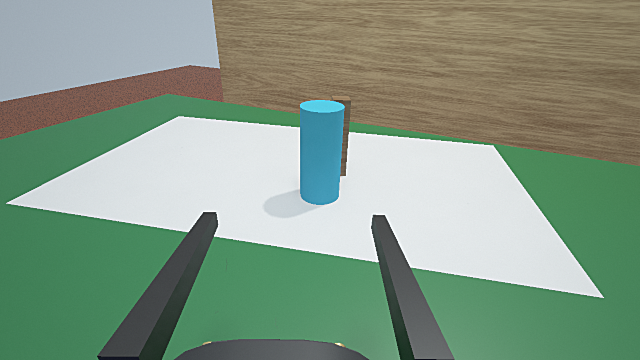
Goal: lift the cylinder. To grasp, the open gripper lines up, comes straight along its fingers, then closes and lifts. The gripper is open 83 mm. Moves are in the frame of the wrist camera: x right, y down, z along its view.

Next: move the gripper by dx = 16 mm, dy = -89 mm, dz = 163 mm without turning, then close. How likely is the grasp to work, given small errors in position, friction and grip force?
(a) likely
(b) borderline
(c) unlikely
b

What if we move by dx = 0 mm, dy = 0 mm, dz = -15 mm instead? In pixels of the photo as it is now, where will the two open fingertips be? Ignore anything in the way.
(207, 222) and (377, 224)

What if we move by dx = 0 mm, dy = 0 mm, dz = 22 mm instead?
(229, 213) and (366, 215)
